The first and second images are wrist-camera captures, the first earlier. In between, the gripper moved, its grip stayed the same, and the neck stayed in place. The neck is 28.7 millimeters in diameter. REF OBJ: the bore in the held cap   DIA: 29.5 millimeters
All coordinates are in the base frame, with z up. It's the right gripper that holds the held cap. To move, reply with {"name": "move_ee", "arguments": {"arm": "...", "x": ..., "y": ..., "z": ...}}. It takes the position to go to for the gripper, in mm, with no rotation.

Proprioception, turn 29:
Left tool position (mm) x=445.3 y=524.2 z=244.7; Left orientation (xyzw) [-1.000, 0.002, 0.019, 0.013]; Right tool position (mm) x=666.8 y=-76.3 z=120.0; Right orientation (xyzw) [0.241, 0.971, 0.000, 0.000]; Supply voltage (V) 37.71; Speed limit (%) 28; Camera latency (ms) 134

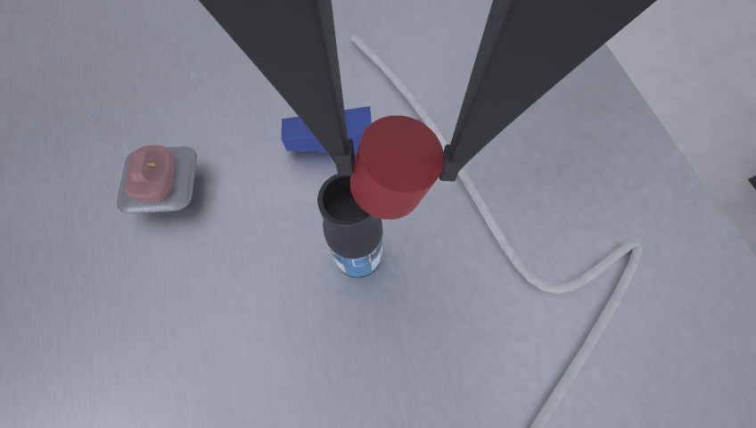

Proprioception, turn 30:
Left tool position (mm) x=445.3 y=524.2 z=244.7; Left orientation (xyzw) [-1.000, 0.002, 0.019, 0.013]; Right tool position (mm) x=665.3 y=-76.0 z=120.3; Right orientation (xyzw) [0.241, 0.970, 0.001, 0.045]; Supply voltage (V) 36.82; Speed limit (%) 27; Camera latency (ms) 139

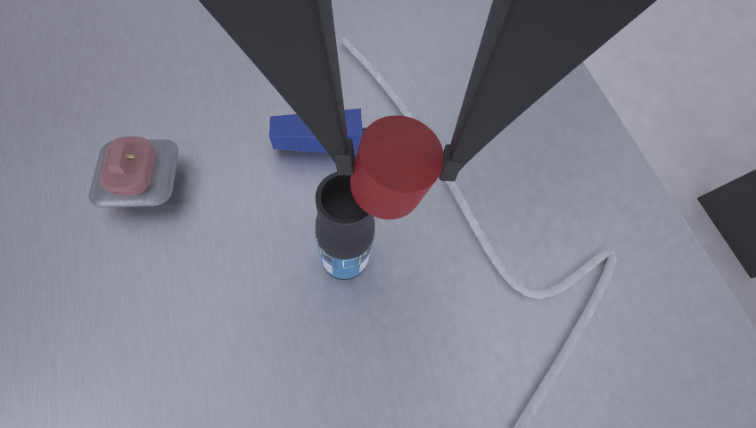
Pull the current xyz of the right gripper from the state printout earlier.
x=665.3 y=-76.0 z=120.3
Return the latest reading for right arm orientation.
[0.241, 0.970, 0.001, 0.045]
